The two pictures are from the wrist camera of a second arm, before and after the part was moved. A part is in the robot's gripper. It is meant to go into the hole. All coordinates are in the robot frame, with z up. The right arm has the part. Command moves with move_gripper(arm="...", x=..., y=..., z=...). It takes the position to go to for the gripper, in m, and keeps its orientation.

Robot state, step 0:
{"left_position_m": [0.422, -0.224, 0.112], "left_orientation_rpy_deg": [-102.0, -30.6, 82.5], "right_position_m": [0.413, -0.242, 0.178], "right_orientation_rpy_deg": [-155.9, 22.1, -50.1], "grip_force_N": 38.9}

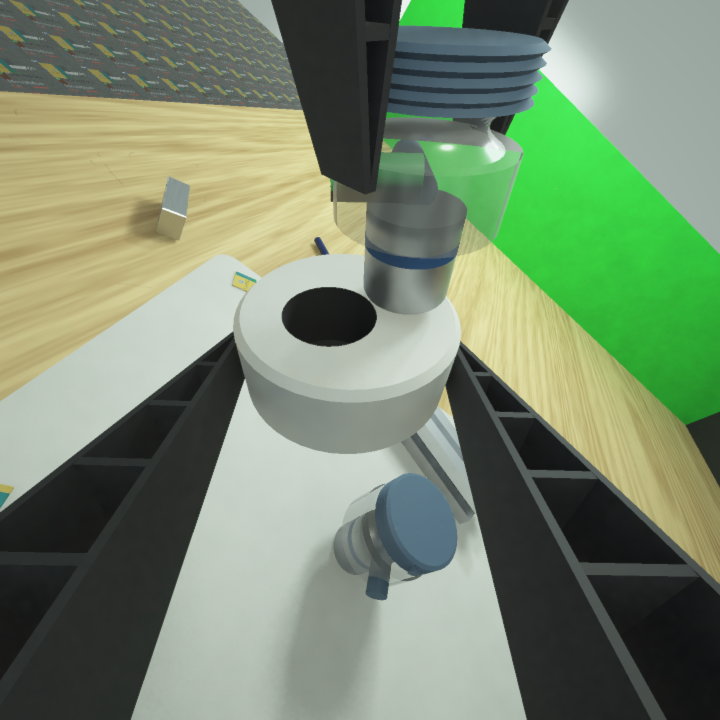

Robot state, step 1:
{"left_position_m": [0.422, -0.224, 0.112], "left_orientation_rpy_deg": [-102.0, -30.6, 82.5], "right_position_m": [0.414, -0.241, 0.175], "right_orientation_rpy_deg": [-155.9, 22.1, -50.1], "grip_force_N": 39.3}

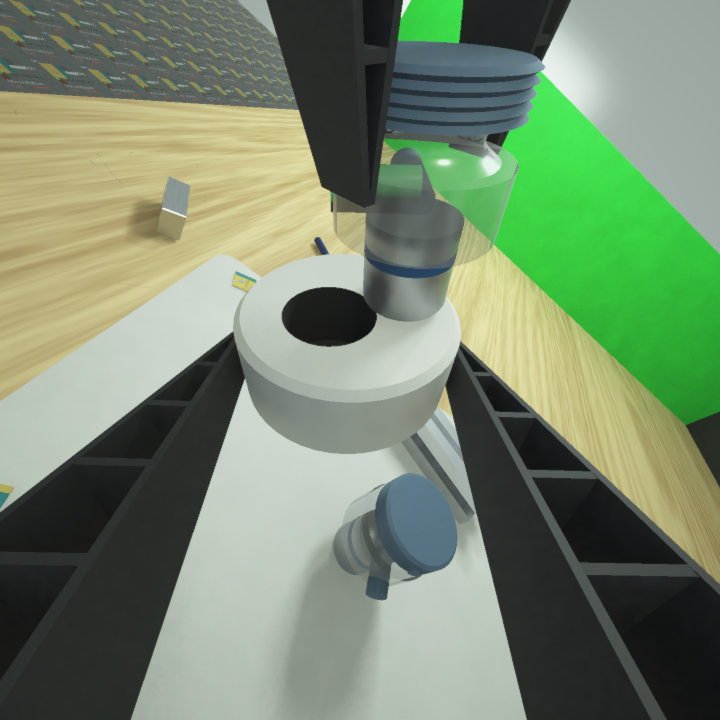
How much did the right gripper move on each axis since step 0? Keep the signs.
[0.001, 0.001, -0.003]

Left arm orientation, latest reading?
[-102.0, -30.6, 82.5]
